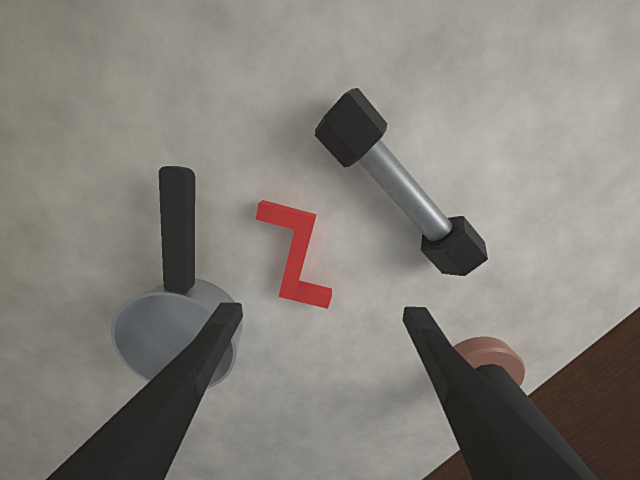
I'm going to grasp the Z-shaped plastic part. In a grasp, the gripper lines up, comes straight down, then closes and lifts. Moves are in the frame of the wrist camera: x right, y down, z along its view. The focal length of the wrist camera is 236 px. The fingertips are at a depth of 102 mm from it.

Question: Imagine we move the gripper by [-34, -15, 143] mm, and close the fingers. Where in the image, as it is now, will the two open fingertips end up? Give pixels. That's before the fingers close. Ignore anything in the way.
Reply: [255, 254] and [321, 256]

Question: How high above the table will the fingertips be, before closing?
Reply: 6 mm

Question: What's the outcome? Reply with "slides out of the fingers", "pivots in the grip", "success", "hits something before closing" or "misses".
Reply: success

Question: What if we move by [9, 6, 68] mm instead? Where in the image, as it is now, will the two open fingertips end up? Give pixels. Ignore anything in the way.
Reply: [286, 290] and [382, 292]

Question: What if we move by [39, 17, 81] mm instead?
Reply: [326, 300] and [416, 302]

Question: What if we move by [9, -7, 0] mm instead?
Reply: [264, 292] and [424, 296]

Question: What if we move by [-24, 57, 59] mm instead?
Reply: [236, 366] and [337, 369]
